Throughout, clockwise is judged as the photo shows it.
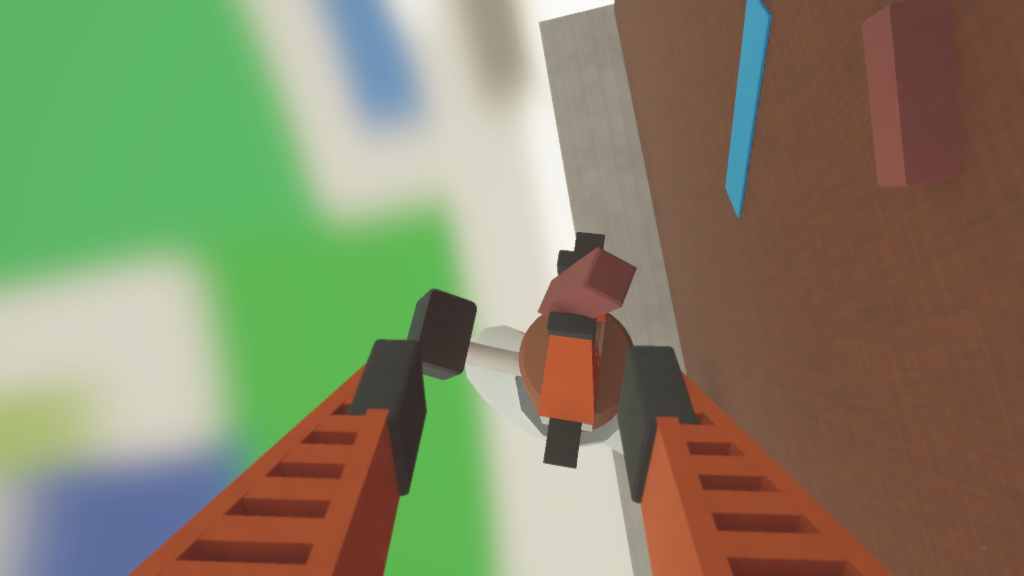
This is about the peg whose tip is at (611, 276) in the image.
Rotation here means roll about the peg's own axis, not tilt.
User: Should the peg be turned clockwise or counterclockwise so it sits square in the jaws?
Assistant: counterclockwise

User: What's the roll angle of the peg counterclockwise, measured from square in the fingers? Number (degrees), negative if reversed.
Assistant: -13

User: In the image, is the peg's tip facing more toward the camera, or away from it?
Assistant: toward
